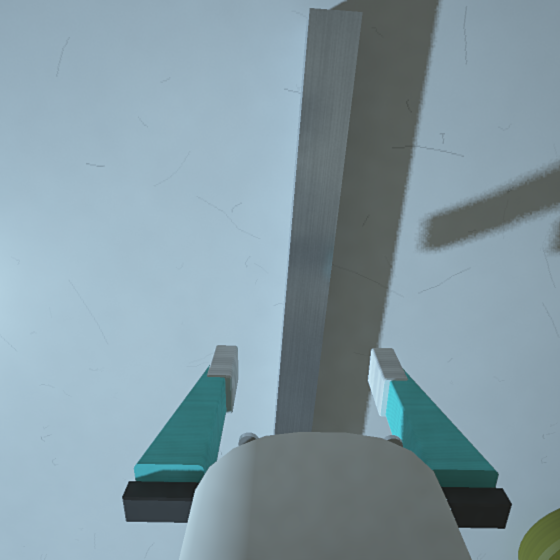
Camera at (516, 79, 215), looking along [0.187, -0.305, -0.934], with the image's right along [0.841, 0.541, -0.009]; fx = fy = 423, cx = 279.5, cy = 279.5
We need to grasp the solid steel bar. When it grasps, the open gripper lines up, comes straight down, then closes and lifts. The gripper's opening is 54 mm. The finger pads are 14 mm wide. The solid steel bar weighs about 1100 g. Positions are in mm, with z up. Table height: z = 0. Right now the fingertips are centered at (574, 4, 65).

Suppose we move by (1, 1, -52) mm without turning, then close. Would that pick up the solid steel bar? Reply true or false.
true

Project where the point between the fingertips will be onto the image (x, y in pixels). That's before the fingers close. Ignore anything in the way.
(301, 309)

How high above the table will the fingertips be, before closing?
12 mm

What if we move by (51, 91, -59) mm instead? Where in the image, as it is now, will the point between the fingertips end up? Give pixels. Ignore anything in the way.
(485, 216)

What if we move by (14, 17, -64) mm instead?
(338, 290)

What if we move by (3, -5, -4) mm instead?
(302, 369)

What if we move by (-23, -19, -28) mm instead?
(240, 338)

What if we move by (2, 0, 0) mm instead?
(307, 365)

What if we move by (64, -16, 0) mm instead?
(401, 457)
